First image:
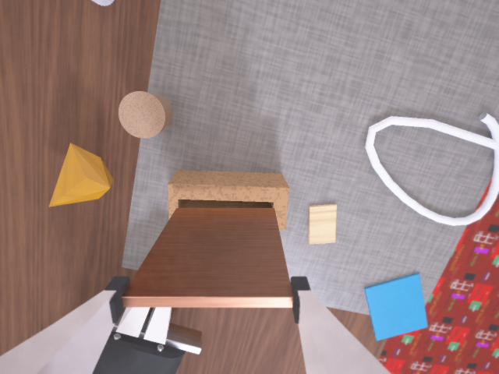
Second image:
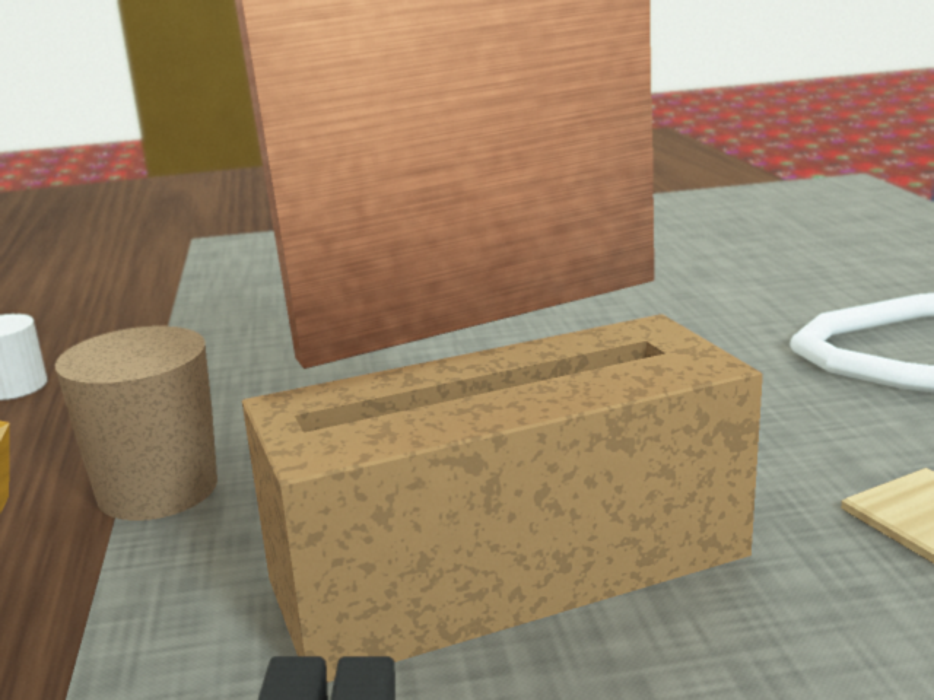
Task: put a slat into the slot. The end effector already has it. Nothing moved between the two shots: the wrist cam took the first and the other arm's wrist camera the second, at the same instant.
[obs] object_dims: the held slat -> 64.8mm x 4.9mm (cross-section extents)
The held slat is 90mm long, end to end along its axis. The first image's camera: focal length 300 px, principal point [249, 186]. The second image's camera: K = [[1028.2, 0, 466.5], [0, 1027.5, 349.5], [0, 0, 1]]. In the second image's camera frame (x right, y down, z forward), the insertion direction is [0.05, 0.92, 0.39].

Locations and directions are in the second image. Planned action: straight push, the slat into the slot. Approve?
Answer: No. Roll the slat 3° clockwise, as seen from its back end. Then push it straight in.

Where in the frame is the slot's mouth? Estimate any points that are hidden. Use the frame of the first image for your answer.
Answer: [226, 205]

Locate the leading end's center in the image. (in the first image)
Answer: [225, 211]

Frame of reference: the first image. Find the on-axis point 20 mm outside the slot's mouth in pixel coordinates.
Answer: [224, 216]

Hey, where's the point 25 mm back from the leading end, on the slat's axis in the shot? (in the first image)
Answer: [222, 227]

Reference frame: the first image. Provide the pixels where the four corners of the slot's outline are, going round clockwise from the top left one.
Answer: [177, 199], [273, 202], [273, 211], [178, 208]

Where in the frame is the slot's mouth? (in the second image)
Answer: [488, 383]

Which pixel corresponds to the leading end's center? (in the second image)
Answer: [484, 318]

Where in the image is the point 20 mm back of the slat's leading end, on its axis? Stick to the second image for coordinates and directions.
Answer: [474, 203]

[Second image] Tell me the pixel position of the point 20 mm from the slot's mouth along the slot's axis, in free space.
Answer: [482, 273]

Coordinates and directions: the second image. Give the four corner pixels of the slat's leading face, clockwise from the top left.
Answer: [295, 359], [639, 273], [654, 281], [303, 369]

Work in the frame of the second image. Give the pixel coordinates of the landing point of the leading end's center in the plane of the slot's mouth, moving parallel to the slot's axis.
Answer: [487, 382]

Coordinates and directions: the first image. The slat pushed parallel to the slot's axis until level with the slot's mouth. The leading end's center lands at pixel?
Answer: [226, 204]
